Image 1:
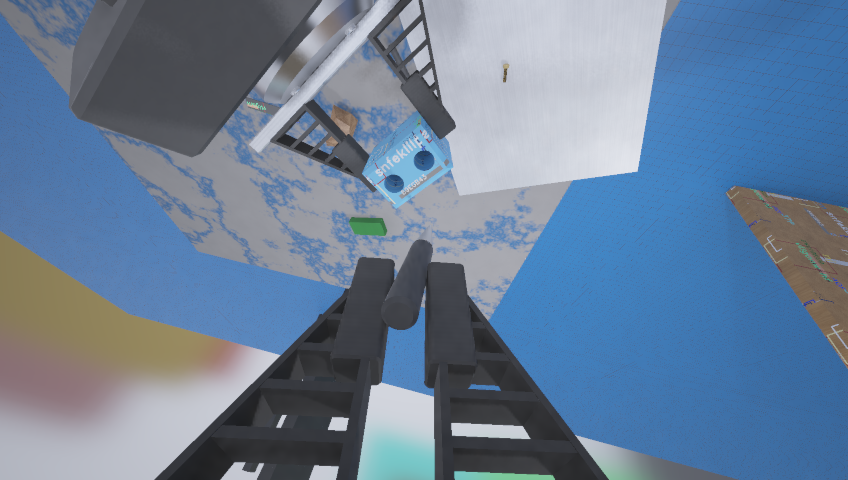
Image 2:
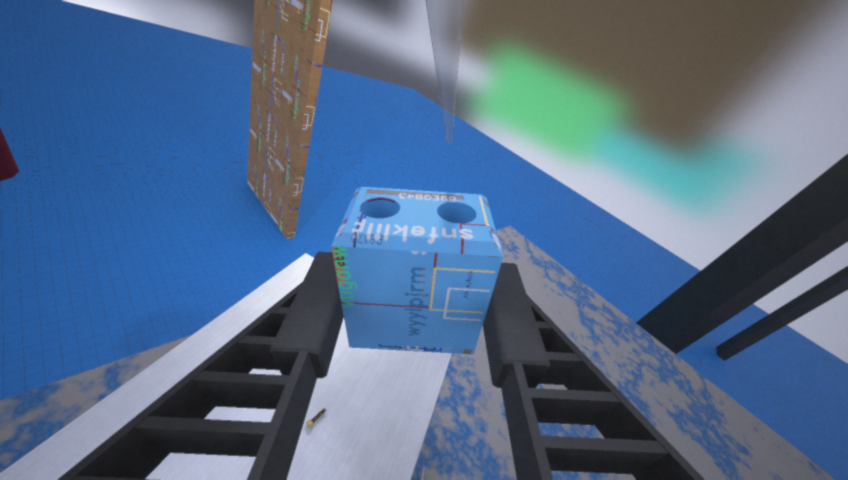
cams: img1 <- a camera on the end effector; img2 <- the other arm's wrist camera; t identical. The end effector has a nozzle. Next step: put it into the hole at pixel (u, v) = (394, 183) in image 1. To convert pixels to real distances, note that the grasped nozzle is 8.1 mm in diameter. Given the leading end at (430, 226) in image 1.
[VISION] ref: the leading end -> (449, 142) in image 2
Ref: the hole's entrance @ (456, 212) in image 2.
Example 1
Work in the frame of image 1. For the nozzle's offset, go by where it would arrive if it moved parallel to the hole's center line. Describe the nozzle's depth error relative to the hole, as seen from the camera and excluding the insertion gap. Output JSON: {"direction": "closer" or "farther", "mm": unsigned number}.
{"direction": "farther", "mm": 17}

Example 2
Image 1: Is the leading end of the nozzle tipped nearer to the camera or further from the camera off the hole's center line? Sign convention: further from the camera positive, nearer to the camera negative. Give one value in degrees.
20

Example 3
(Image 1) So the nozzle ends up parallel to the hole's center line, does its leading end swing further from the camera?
no

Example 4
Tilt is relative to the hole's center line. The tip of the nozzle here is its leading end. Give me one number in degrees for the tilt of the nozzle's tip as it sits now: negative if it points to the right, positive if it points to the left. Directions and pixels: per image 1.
-7°

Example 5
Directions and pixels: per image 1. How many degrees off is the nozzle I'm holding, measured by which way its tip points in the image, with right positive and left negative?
7°
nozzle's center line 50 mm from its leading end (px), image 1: (417, 261)
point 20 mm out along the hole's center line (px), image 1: (389, 204)
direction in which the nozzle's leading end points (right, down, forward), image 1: [0.10, -0.26, 0.96]
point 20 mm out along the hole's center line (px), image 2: (469, 125)
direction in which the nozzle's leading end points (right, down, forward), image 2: [0.10, 0.55, 0.83]
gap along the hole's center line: 7 mm
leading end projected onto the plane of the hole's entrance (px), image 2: (446, 166)
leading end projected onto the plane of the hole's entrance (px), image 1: (430, 218)

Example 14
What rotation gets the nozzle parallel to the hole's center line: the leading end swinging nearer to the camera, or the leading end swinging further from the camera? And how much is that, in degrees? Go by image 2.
nearer, 20°

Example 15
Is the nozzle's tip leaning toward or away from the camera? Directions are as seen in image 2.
It's leaning away from the camera.
